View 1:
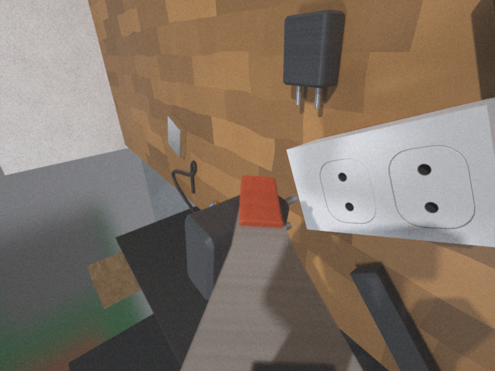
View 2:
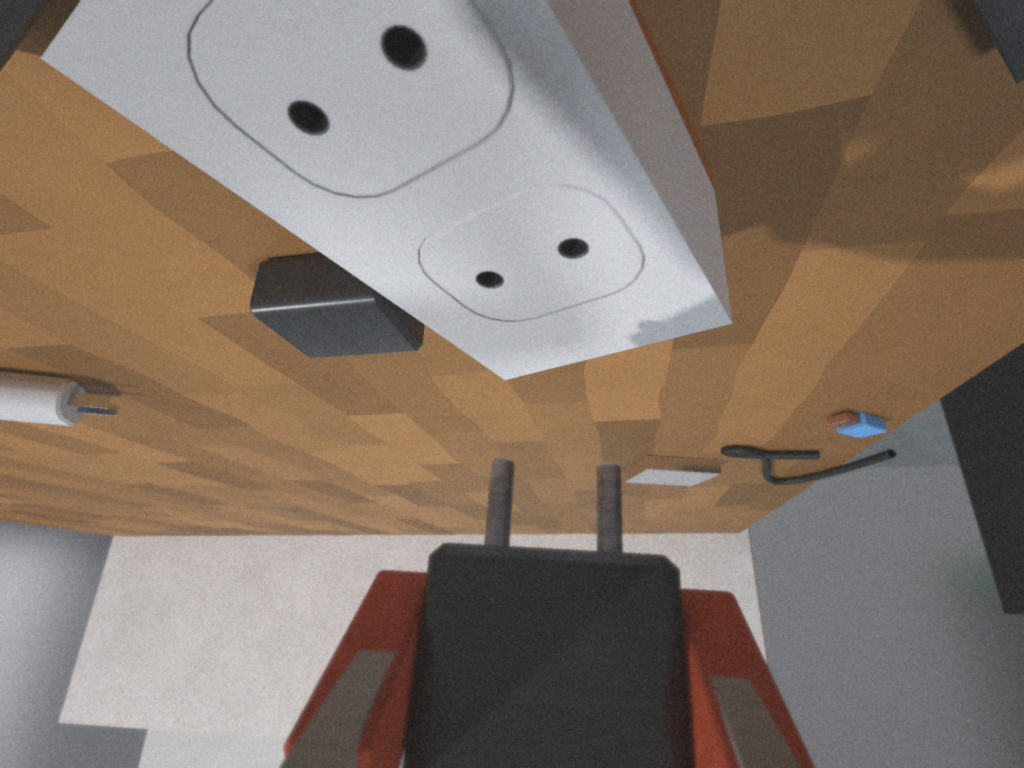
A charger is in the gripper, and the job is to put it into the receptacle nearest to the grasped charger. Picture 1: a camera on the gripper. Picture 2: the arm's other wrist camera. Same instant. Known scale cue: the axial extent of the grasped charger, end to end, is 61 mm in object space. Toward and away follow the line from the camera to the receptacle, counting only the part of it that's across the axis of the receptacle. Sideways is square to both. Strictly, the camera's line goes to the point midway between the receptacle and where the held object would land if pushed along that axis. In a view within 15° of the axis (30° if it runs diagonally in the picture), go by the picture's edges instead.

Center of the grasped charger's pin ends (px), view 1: [292, 211]
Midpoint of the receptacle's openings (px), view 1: [345, 192]
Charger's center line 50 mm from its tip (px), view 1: [218, 250]
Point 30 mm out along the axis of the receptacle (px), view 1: [317, 210]
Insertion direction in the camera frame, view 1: [0.74, -0.30, 0.61]
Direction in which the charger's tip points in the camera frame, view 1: [0.76, -0.28, 0.58]
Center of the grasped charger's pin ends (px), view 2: [555, 462]
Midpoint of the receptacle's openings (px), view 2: [529, 265]
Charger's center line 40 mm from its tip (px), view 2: [547, 723]
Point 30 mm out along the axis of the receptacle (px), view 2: [519, 409]
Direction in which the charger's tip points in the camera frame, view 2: [0.06, -0.91, 0.41]
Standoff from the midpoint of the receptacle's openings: 35.1 mm
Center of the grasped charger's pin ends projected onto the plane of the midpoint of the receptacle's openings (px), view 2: [561, 300]
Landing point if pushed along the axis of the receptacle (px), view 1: [327, 191]
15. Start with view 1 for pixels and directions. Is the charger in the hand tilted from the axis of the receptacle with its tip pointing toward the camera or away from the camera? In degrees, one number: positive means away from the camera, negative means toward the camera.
-1
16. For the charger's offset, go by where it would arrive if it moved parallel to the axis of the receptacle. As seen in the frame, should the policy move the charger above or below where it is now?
Below
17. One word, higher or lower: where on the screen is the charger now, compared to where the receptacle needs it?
higher
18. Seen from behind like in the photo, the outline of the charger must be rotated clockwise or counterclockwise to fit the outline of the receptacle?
counterclockwise
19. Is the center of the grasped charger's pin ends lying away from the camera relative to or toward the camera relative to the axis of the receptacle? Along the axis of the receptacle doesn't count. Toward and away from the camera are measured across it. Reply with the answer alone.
Away
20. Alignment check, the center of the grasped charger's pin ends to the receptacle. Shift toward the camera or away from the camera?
Toward
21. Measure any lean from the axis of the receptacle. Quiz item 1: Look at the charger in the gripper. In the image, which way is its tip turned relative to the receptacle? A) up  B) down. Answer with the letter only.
B
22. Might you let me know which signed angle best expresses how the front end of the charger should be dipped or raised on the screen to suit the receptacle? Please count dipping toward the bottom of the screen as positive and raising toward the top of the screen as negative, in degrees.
-2°
